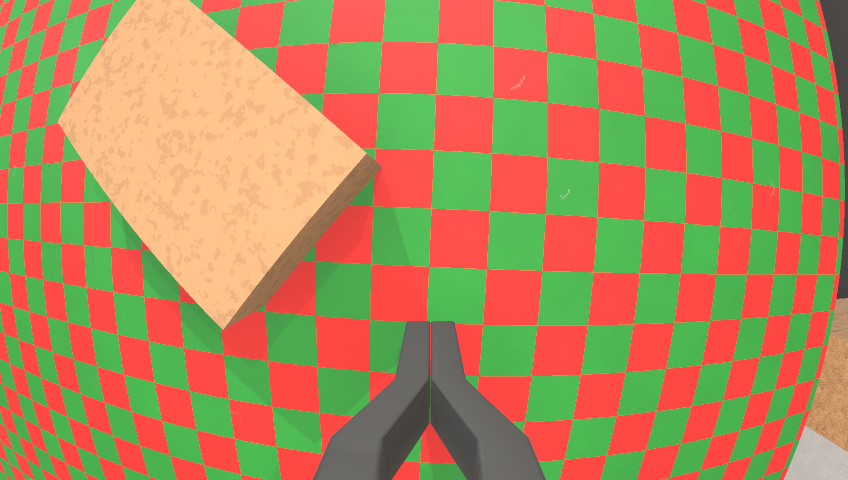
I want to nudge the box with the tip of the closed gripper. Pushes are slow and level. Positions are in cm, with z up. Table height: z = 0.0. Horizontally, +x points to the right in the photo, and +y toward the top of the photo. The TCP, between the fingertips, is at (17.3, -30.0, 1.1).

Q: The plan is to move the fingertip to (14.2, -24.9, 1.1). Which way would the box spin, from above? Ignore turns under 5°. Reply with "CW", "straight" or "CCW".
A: CCW

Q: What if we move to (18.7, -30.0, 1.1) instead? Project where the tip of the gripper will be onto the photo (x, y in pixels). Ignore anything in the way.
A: (477, 348)

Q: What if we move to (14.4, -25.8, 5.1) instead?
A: (265, 194)

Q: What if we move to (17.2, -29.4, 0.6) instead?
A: (427, 325)
